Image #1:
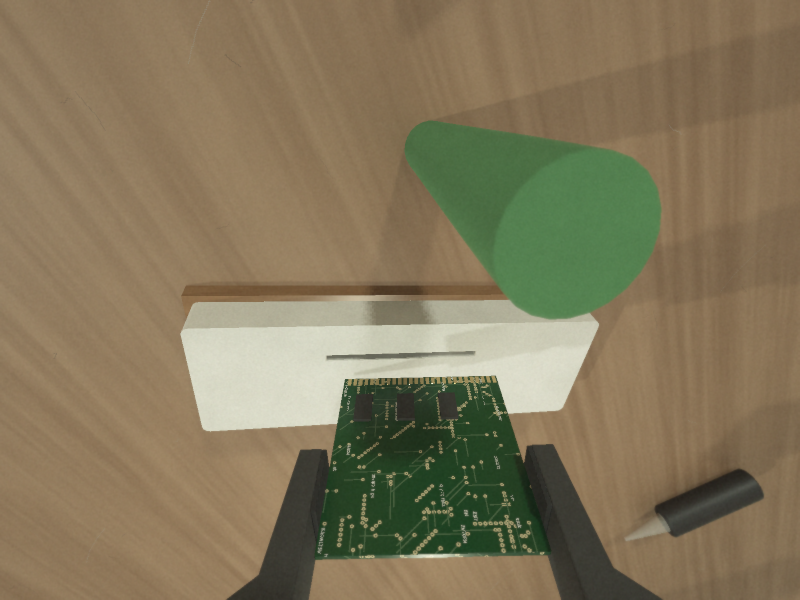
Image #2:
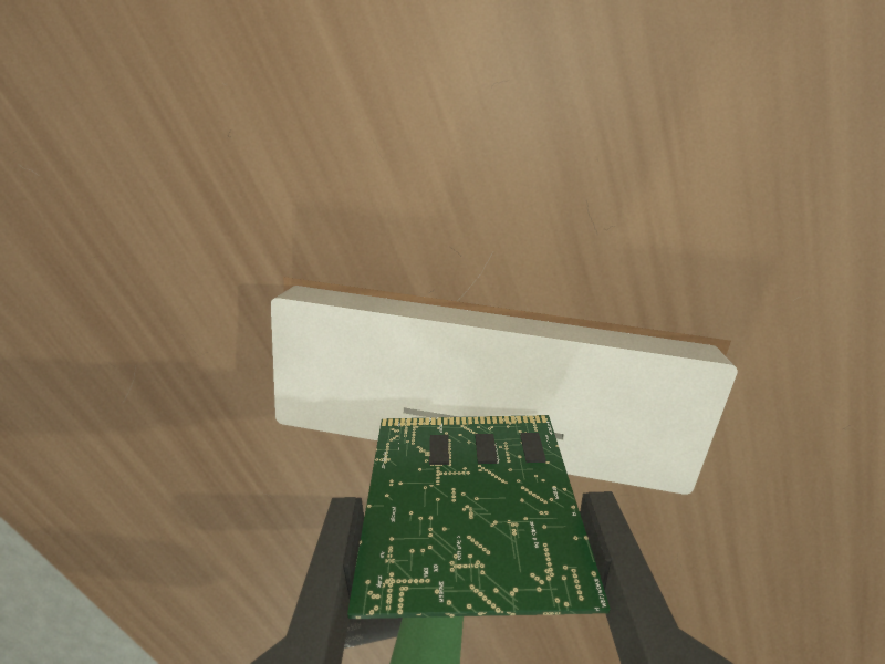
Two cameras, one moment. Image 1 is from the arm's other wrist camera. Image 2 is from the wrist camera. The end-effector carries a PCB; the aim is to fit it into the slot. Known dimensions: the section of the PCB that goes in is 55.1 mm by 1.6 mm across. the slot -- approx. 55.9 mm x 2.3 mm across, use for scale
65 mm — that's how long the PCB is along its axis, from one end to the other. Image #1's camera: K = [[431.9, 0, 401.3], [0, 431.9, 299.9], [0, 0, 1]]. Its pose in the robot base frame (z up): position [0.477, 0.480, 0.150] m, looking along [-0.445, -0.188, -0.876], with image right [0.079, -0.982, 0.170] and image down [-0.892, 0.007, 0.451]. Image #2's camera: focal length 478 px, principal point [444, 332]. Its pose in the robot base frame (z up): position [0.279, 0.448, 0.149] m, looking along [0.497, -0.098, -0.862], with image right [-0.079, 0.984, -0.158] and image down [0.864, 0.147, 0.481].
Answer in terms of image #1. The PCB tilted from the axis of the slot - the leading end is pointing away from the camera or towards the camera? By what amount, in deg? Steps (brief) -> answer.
Leading end at [420, 378]
50 mm back along its center line: [428, 498]
If it were straight, that would be at [455, 509]
The difference has a component of 14.0 px towards the camera
At about 1.98 px/mm, that's 14.0 / 1.98 = 7.1 mm
Its rear end leans asin(7.1 / 50) = 8° that way, so its leading end points away from the camera
So: away, 8 degrees
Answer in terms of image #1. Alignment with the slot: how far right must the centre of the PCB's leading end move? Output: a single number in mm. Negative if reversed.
-4.1
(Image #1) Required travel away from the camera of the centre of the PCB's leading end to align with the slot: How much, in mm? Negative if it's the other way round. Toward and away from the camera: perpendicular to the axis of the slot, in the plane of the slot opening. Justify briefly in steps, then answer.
Image #1: leading end at [420, 378], slot at [403, 356]
Image #2: leading end at [465, 418], slot at [482, 423]
Let g be the gap along the axis, d the offset away from image #1's camera, and s the offset to the right in image #1
s ≈ 4.1 mm
In image #1 it looks 9.5 mm out along the axis: 0.68 g + 0.73 d - 0.01 s = 9.5
In image #2 it looks -0.9 mm out along the axis: 0.54 g - 0.81 d + 0.24 s = -0.9
Solving: g = 6.7 mm, d = 6.8 mm
So: -6.8
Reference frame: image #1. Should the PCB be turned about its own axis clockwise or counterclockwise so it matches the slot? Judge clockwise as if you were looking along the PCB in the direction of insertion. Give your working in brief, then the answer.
Across its leading end, its midline runs from [347, 380] to [493, 377]
Matched to the slot, that would run from [347, 373] to [492, 383]
So it's rolled about 7° counterclockwise
So: clockwise
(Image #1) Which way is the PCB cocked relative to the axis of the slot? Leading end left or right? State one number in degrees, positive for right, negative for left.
+7
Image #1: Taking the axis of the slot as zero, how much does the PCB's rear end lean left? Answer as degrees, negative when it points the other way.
+7
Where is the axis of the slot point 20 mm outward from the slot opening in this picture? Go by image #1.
[412, 396]
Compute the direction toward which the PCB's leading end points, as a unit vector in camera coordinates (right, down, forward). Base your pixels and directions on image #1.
[-0.01, -0.47, 0.88]
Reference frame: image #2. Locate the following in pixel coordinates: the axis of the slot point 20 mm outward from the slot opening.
[477, 459]
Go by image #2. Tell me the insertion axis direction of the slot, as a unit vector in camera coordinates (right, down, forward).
[0.15, -0.37, 0.92]
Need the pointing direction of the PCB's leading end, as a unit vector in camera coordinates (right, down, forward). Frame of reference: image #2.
[-0.01, -0.47, 0.88]
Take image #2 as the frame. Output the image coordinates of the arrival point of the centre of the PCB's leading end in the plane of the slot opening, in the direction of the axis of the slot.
[467, 408]
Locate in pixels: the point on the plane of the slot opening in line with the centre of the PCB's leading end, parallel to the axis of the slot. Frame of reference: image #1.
[416, 366]
